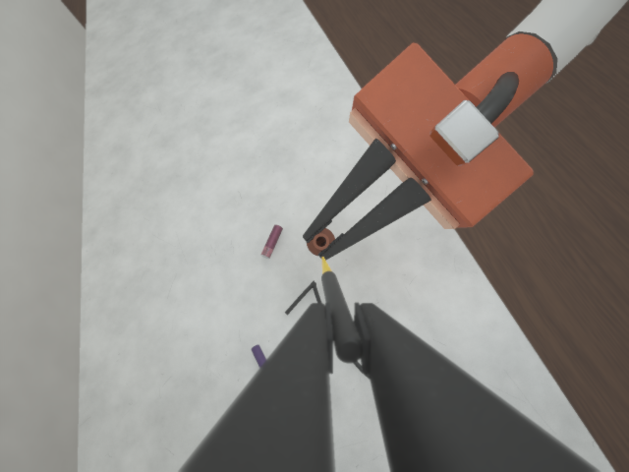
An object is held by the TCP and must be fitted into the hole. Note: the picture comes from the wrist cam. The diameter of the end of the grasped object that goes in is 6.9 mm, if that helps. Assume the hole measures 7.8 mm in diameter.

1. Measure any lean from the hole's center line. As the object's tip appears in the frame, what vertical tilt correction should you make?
Tip tilted down

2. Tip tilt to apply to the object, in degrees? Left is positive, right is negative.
-3°

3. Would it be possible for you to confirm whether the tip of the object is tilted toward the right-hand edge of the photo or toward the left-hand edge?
It is tilted toward the left-hand edge.

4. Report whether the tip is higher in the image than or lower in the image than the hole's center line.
Lower

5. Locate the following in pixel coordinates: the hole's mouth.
(321, 241)

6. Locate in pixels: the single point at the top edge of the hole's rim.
(321, 236)

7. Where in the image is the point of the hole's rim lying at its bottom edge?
(321, 246)

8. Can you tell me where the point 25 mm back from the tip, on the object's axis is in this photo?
(325, 265)

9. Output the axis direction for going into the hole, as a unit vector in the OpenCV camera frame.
[0.02, 0.02, 1.00]

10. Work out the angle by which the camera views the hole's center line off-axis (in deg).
0

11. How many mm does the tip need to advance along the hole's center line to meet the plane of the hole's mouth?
Unclear when looking along the axis: probably 3 to 26 mm. A side view would settle it.

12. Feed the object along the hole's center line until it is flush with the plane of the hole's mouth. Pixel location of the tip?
(322, 257)

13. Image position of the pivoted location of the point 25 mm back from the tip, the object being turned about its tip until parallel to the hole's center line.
(323, 259)
